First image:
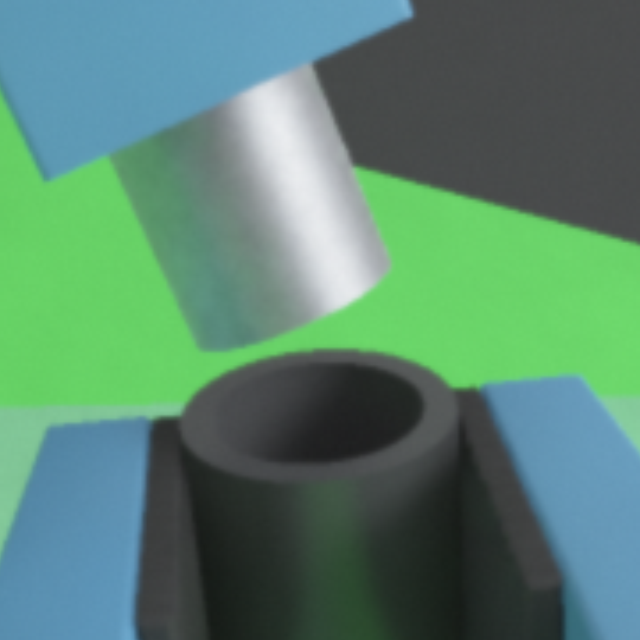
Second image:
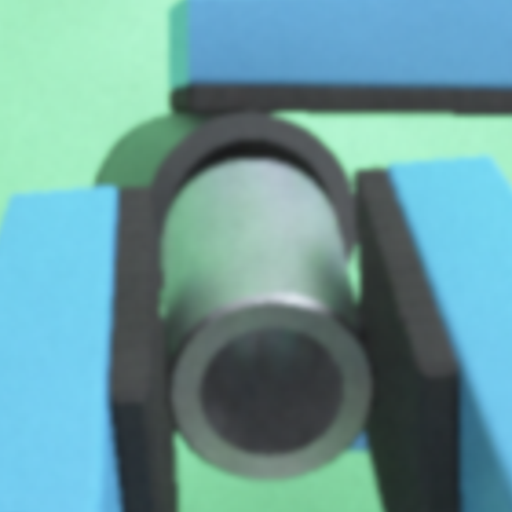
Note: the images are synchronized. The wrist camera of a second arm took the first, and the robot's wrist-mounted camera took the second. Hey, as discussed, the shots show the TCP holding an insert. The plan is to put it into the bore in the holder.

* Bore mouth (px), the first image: (318, 410)
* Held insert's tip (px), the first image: (293, 303)
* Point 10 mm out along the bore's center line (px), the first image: (307, 281)
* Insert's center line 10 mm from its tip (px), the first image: (234, 169)
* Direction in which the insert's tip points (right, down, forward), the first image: [0.39, 0.85, 0.37]
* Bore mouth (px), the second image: (252, 224)
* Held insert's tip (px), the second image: (250, 243)
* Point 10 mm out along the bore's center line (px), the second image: (283, 232)
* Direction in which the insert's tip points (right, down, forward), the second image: [-0.06, -0.43, 0.90]
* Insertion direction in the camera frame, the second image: [-0.27, -0.12, 0.96]
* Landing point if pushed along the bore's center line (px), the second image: (229, 236)
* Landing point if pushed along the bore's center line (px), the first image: (301, 398)
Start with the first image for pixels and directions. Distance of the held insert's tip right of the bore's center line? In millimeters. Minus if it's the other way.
-1.1
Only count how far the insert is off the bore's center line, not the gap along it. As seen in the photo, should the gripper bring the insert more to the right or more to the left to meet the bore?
It should bring it more to the right.
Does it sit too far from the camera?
Yes.
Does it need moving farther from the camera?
No.
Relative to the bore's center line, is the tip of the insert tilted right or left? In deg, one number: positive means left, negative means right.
-18
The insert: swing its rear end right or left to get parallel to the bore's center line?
Right
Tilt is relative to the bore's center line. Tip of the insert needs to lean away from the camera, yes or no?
Yes
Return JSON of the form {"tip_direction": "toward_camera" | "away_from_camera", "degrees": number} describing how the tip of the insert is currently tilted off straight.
{"tip_direction": "toward_camera", "degrees": 11}
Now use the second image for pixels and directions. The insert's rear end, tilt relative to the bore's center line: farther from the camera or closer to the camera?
Closer
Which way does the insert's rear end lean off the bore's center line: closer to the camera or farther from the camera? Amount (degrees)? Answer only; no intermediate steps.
6° closer
